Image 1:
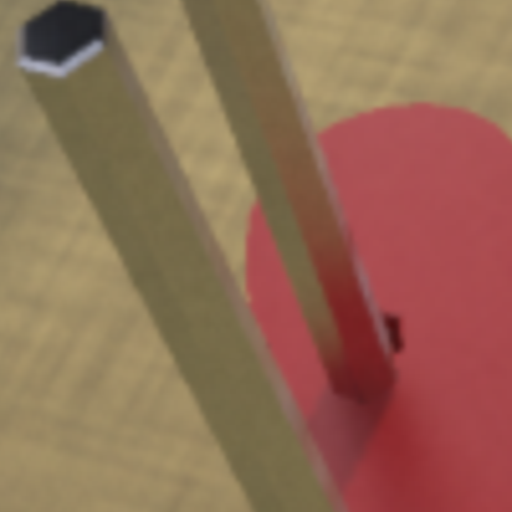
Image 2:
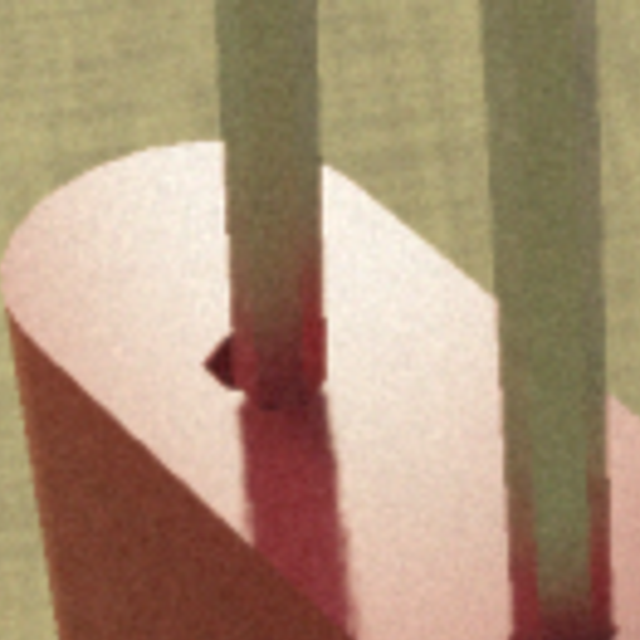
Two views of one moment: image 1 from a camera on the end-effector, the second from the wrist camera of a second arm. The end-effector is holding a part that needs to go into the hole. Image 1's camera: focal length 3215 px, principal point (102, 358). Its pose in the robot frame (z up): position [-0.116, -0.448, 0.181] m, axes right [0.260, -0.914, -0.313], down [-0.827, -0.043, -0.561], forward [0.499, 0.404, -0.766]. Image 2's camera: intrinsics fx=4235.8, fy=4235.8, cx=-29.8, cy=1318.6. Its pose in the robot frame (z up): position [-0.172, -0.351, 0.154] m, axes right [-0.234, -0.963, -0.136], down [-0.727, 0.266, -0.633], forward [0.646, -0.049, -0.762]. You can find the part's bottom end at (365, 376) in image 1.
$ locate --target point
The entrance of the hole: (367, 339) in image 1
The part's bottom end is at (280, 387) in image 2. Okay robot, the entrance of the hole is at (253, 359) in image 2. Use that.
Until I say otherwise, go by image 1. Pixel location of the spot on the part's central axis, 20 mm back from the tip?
(288, 171)
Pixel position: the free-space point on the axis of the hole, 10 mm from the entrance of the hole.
(323, 240)
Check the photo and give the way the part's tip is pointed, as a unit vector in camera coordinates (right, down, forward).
[0.27, 0.56, 0.79]
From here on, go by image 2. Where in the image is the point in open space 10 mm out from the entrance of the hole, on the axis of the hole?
(233, 178)
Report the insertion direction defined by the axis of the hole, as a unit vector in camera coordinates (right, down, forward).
[0.14, 0.63, 0.76]
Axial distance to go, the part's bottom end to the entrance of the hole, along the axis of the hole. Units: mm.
0 mm
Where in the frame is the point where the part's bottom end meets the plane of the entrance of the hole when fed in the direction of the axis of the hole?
(281, 391)
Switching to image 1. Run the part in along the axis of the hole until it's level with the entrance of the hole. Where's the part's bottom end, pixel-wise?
(366, 378)
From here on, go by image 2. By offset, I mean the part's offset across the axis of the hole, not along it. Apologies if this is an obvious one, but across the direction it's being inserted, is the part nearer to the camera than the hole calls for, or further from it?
nearer
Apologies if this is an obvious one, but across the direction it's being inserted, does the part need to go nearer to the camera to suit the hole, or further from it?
further
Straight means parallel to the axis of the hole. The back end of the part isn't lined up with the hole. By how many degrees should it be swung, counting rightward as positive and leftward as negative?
-3°
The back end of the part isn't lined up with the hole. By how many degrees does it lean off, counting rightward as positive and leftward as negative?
+3°
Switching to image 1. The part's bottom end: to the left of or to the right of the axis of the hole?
left
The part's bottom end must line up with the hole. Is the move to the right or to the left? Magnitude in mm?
right, 1 mm
